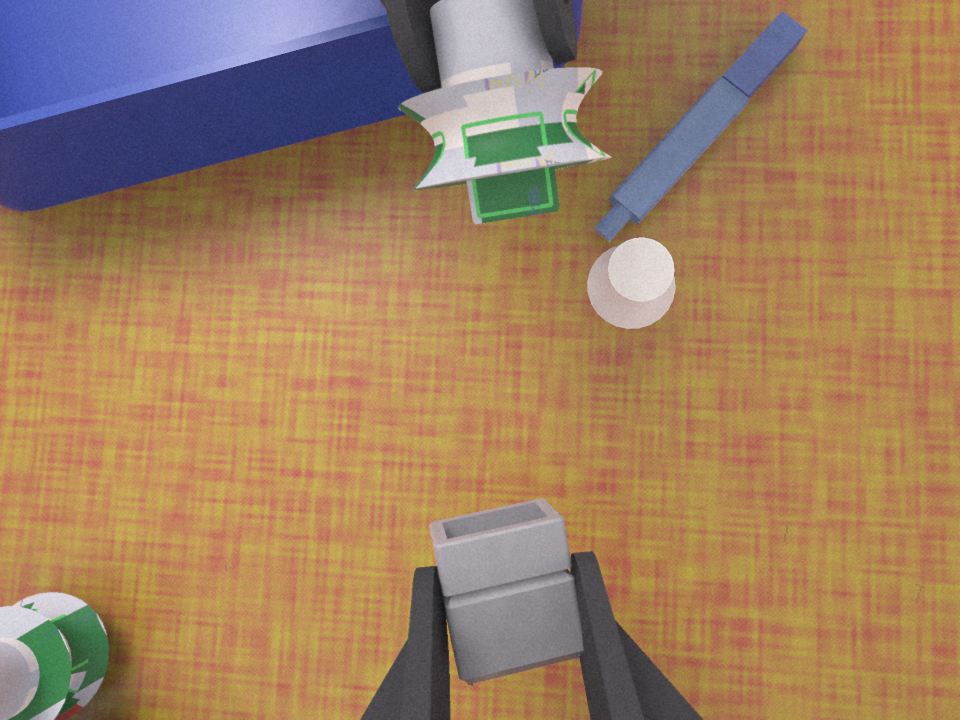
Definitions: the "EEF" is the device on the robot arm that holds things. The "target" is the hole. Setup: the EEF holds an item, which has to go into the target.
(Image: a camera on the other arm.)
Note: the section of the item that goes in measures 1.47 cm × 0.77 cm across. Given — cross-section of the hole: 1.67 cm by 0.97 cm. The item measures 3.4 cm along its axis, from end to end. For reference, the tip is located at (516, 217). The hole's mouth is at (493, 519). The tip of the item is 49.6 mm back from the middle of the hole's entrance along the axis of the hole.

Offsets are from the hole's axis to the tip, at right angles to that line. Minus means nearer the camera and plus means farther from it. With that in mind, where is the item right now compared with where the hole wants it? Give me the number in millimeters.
+7.2 mm

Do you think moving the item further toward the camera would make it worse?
No

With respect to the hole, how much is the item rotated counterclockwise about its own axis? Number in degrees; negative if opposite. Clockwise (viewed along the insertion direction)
-13

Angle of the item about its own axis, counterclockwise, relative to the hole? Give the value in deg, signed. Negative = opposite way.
-13

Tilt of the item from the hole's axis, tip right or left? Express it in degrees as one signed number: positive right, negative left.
-1

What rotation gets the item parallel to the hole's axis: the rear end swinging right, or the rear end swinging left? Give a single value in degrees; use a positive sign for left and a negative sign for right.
1

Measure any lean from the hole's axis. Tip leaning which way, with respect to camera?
Away from the camera.

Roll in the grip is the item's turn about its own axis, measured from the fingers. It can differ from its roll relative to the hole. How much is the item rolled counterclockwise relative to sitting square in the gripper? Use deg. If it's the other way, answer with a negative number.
12
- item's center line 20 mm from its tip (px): (499, 96)
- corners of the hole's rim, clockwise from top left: (441, 522), (535, 502), (548, 516), (447, 539)
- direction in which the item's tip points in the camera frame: [0.15, 0.96, 0.22]
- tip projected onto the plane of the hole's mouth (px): (565, 495)
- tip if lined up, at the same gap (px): (440, 225)
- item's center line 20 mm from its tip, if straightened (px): (496, 100)
